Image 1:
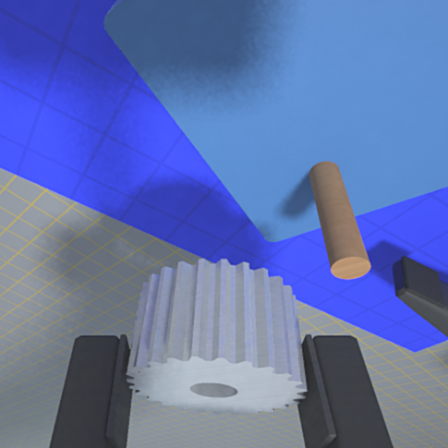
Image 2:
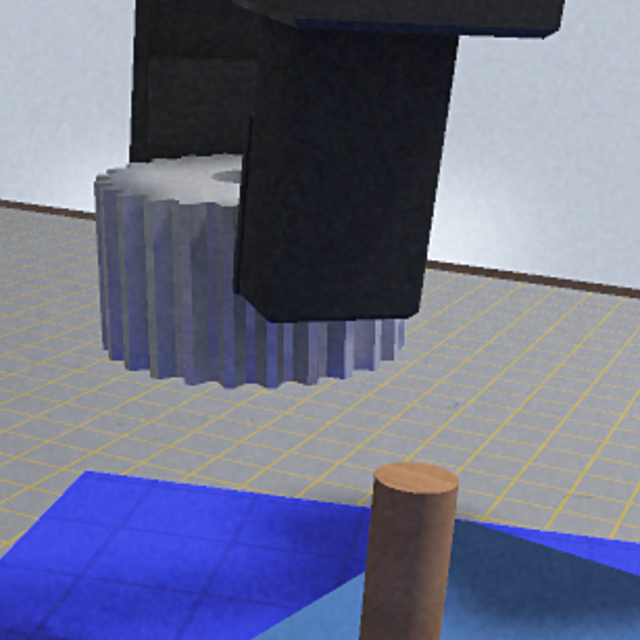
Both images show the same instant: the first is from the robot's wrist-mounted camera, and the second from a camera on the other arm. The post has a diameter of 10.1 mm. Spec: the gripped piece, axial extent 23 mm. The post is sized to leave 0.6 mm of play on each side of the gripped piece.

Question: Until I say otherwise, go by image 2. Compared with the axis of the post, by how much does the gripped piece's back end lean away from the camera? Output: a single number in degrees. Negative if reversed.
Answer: -1.6

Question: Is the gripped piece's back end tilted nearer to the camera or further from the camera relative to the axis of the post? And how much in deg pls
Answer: nearer, 1.6°

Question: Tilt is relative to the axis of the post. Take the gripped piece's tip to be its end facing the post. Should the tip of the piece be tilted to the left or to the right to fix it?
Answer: The tip should be tilted to the left.

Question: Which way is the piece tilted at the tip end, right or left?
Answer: Right

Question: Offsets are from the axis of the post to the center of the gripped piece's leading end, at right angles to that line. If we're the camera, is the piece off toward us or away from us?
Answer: away from us

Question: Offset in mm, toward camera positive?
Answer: -29 mm

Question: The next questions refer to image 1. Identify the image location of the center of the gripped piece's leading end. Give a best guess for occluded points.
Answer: (216,301)

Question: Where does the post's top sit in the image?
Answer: (350,268)

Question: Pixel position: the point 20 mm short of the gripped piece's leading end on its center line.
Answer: (214,378)

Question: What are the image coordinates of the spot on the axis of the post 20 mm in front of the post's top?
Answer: (370,340)

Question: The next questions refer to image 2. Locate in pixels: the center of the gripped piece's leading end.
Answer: (253,339)

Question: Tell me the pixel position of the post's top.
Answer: (416,477)

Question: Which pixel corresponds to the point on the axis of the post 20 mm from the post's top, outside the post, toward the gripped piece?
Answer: (434,314)

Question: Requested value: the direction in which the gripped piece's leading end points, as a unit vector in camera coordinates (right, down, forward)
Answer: [0.01, 0.92, 0.38]

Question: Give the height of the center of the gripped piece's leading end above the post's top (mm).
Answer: 8 mm

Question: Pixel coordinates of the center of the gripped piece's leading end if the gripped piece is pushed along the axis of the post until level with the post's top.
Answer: (250,391)

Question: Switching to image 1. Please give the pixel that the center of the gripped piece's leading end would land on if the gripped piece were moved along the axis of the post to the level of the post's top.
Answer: (217,278)
